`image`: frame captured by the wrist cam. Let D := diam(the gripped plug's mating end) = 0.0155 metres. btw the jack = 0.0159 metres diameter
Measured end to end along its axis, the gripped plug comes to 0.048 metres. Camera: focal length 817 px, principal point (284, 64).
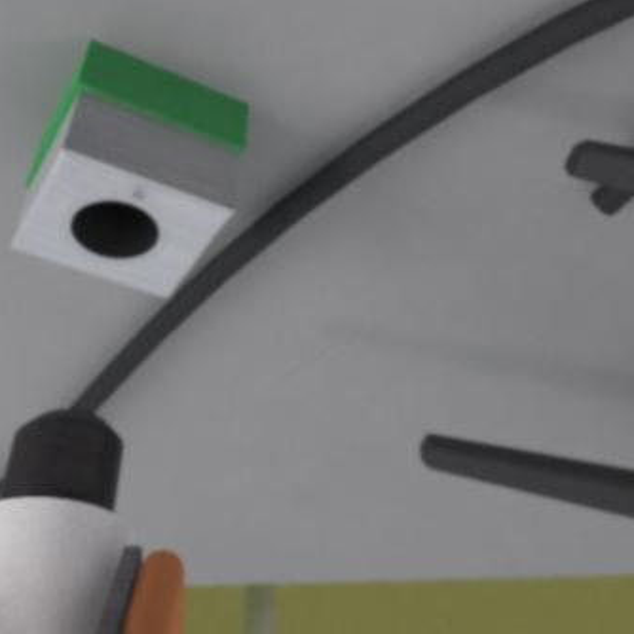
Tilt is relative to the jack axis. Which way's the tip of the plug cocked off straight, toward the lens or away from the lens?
Toward
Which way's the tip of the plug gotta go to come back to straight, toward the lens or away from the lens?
Away
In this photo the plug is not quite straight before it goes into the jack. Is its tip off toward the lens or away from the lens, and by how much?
Toward the lens, 2°
